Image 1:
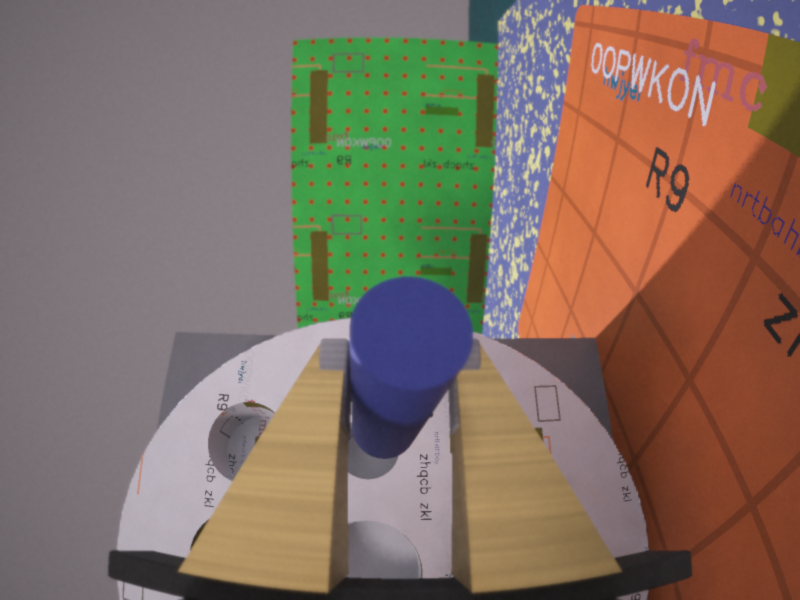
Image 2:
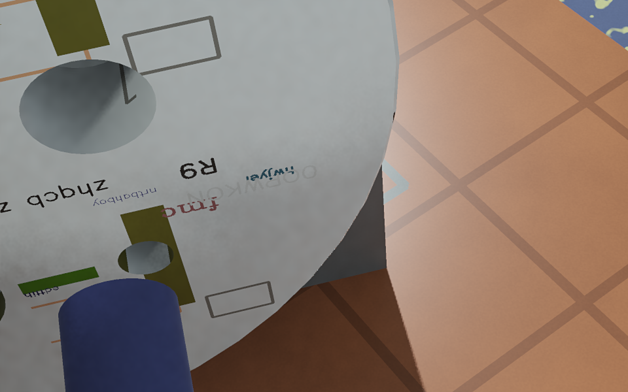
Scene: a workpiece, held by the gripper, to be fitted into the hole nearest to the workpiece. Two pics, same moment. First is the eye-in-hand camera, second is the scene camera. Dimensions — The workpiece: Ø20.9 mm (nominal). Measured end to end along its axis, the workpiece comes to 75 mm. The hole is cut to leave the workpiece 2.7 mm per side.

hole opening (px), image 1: (367, 448)
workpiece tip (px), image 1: (384, 427)
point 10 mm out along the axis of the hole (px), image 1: (366, 444)
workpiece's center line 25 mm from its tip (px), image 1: (389, 408)
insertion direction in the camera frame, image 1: [-0.03, 0.49, 0.87]
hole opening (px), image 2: (88, 108)
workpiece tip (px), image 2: (119, 309)
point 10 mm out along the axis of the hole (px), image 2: (93, 146)
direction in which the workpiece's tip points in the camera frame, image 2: [-0.22, -0.81, 0.55]
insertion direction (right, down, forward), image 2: [-0.22, -0.77, 0.60]
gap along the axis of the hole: 43 mm
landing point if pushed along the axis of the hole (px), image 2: (96, 132)
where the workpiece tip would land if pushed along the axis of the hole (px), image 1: (384, 449)
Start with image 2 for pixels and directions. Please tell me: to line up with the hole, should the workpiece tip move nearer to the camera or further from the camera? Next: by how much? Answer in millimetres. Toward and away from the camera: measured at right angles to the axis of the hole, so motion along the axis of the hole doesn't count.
7 mm nearer
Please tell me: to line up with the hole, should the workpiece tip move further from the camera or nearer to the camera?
nearer
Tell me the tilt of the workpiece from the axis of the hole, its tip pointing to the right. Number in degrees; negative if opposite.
0
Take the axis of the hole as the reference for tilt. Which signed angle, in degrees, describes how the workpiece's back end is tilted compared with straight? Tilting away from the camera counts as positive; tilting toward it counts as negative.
+4°
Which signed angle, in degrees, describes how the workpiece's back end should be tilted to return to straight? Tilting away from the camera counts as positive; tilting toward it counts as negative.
-4°
